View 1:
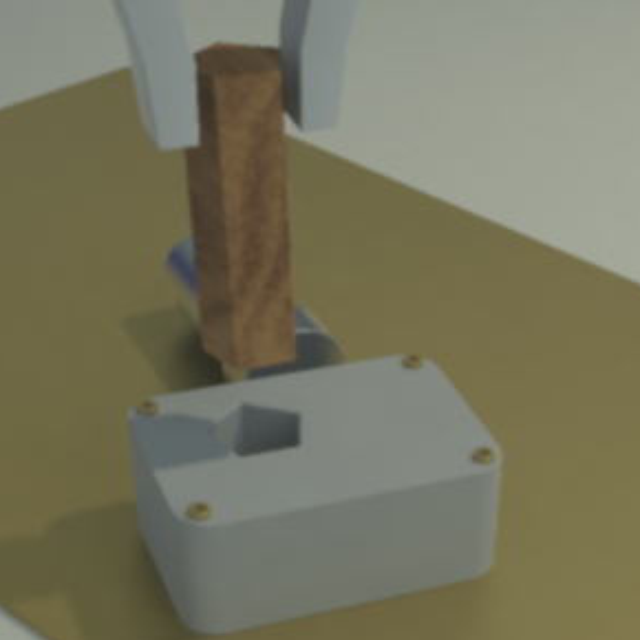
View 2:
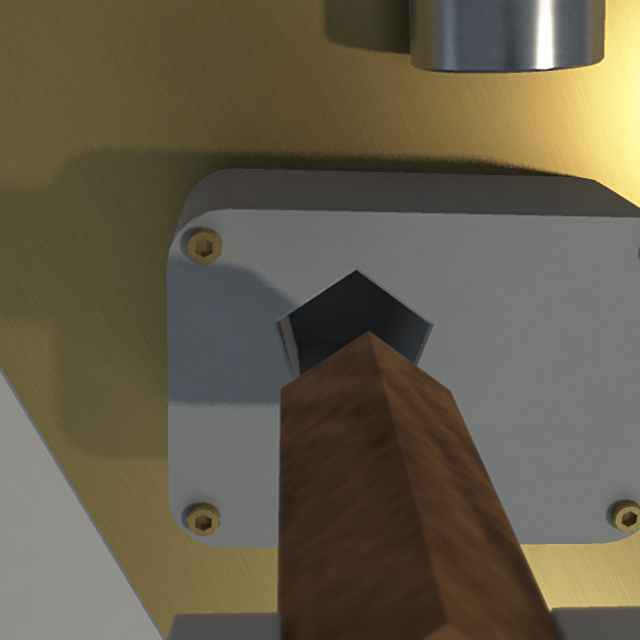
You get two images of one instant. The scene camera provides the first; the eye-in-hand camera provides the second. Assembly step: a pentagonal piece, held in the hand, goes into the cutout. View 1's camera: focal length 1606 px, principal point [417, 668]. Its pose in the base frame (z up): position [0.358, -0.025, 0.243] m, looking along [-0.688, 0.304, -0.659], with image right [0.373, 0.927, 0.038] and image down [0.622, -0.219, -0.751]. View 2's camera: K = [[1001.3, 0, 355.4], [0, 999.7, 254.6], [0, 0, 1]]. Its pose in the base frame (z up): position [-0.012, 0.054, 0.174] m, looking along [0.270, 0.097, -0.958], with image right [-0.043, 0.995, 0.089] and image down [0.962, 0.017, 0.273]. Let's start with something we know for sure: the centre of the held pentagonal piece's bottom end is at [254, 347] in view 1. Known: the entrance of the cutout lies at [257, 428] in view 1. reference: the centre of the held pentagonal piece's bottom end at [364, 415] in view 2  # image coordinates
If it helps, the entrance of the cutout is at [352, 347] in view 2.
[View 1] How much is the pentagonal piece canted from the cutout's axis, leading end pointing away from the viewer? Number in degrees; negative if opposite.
-2
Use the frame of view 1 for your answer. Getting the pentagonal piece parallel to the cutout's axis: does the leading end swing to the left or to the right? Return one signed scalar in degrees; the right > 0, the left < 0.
-2
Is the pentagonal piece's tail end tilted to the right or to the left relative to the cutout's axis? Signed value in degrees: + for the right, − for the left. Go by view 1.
-2
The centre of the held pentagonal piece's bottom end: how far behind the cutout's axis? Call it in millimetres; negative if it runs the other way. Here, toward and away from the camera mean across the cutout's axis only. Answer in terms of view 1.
-0.9
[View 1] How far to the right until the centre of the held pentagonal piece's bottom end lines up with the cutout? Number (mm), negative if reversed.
0.1
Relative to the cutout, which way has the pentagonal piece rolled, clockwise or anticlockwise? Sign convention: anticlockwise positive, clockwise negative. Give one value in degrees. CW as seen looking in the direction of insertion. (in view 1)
0
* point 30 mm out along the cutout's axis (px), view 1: [253, 316]
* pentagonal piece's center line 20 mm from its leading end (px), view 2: [378, 483]
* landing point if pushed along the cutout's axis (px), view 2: [350, 353]
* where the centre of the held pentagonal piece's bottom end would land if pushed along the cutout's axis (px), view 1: [257, 430]
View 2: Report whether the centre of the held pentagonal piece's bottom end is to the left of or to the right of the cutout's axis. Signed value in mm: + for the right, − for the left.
-0.5
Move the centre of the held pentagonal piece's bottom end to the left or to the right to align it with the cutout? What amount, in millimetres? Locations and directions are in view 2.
0.5 mm right
